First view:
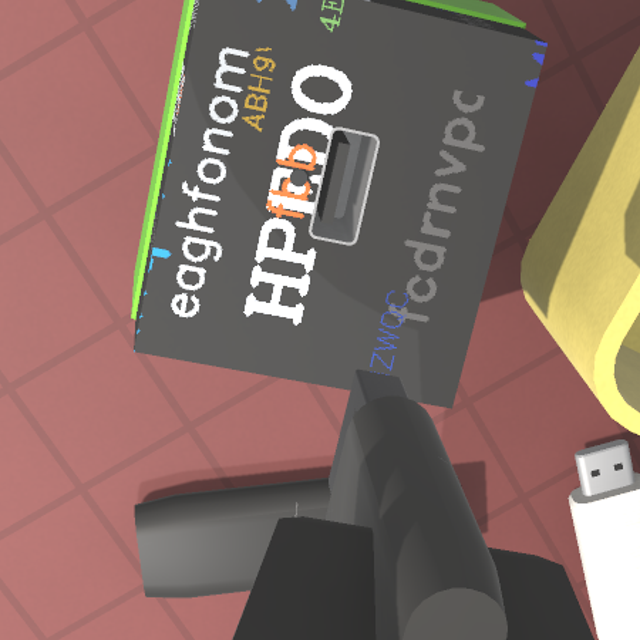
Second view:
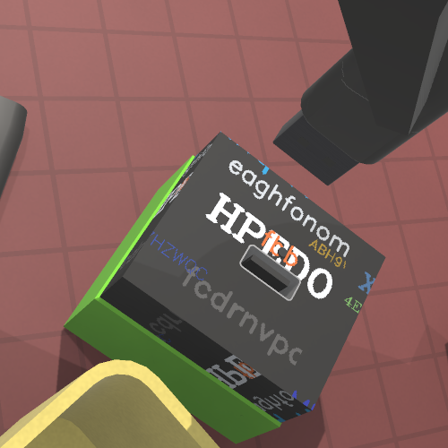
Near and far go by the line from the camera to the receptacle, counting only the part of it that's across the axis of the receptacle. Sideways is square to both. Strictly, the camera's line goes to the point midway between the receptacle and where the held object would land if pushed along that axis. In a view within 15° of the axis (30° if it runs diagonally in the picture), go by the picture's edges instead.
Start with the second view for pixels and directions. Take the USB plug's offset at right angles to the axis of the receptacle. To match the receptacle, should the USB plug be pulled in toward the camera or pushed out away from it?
Pushed out
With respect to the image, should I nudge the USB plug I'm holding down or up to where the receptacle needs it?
down
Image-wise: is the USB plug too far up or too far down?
Too far up
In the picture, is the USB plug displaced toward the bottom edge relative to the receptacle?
No
